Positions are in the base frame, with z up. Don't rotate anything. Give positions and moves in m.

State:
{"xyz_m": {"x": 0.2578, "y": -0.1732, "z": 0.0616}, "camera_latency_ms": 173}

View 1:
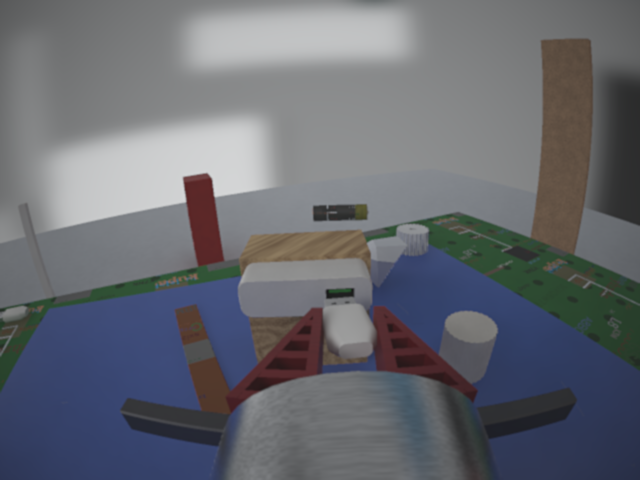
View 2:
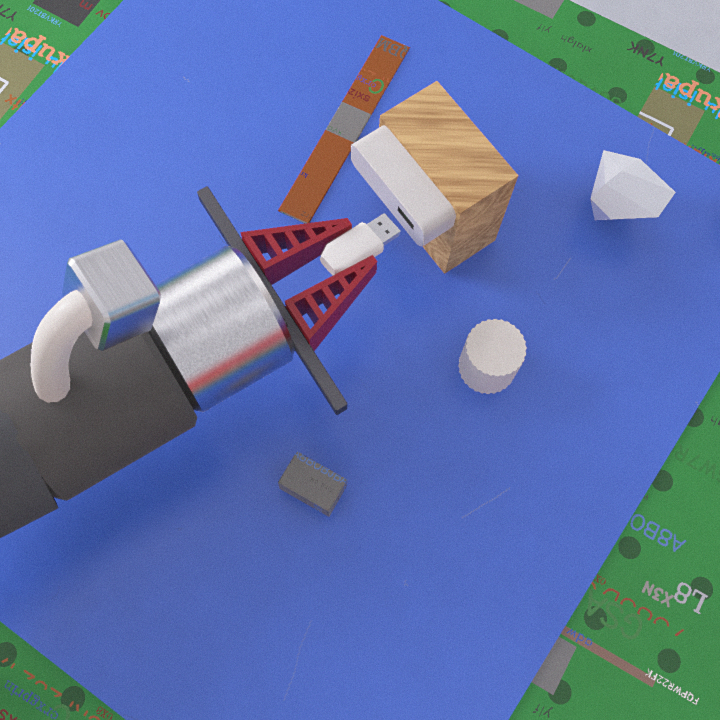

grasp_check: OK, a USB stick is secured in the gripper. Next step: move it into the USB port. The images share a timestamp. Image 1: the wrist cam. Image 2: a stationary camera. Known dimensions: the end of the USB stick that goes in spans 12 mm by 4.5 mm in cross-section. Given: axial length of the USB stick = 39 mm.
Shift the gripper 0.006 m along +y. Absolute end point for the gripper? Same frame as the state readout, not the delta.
{"x": 0.2578, "y": -0.1672, "z": 0.0616}
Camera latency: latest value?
173 ms
